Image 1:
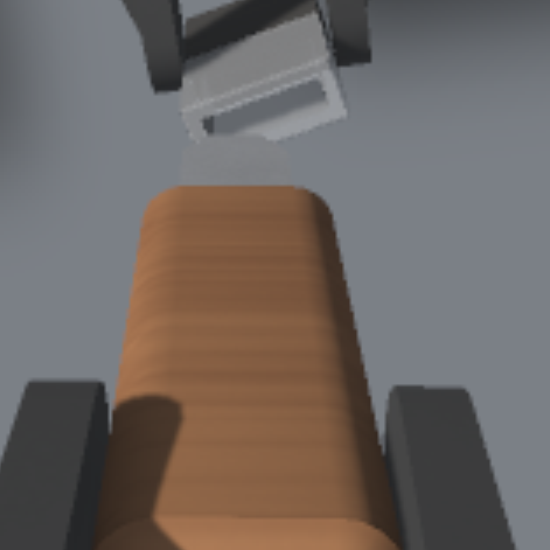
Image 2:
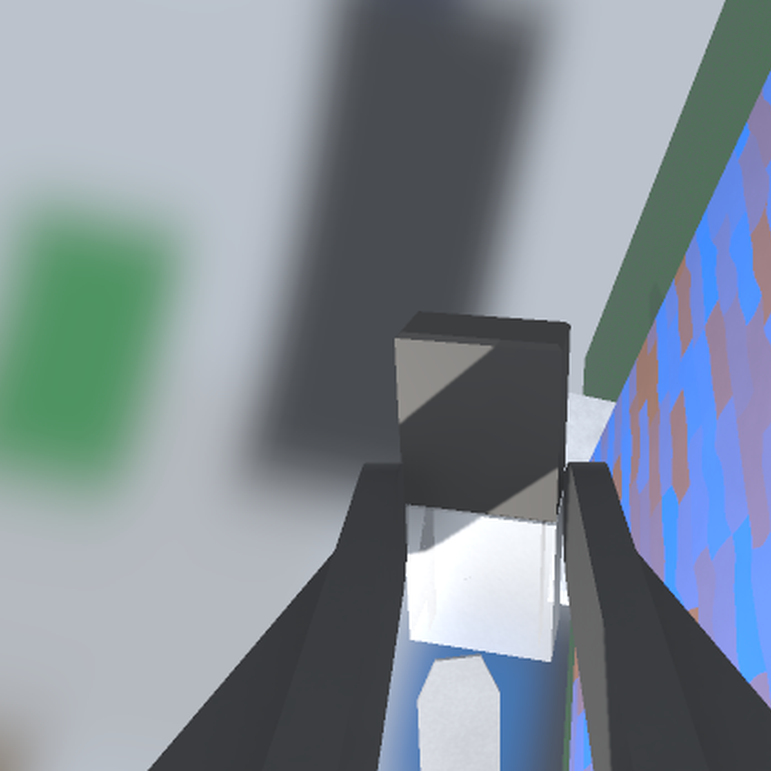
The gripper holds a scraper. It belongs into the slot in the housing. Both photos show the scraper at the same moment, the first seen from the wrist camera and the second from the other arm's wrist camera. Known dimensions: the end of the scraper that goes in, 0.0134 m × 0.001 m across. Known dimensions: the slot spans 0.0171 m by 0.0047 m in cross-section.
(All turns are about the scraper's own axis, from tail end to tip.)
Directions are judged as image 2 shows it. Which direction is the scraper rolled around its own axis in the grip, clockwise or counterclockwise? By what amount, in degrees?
0°
